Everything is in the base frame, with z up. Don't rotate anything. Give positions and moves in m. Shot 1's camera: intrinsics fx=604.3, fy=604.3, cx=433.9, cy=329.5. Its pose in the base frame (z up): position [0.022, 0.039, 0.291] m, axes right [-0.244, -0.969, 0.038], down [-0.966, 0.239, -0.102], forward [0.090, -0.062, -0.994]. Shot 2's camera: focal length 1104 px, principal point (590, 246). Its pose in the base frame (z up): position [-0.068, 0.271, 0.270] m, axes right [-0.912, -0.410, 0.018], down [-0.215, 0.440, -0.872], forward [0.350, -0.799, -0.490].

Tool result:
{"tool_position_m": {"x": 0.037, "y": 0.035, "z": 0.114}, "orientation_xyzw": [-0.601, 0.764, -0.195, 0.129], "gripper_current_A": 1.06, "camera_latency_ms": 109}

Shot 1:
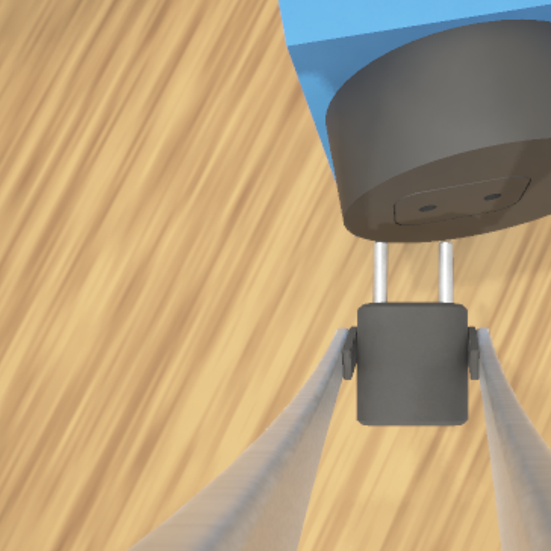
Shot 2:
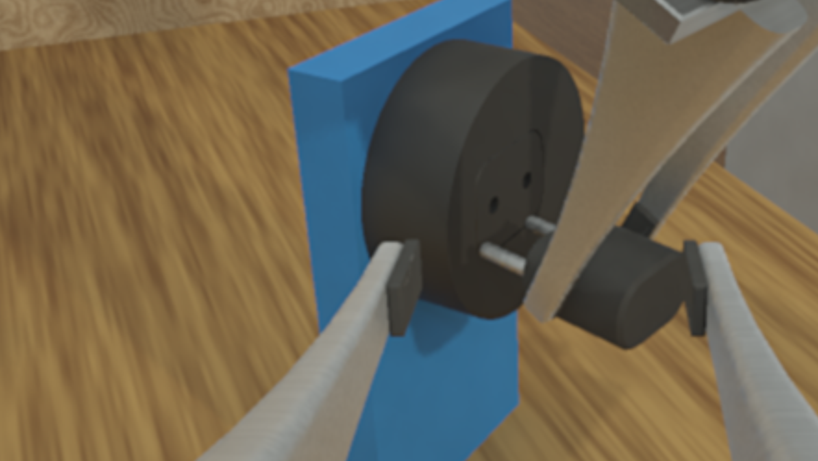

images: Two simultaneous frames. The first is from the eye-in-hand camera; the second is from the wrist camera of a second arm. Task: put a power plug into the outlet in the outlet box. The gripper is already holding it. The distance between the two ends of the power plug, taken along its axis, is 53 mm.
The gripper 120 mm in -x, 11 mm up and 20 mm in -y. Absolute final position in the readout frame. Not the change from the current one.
{"x": -0.083, "y": 0.015, "z": 0.125}
